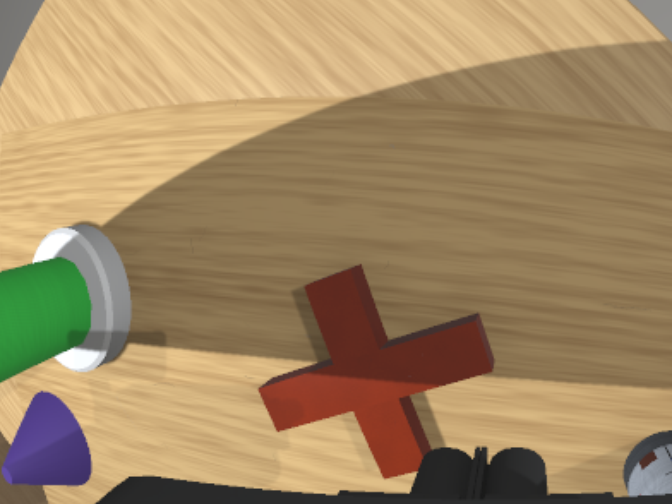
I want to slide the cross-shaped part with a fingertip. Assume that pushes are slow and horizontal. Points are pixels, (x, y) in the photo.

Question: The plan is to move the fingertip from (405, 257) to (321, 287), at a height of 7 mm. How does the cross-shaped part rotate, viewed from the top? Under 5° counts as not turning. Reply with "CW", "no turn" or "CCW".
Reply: CCW
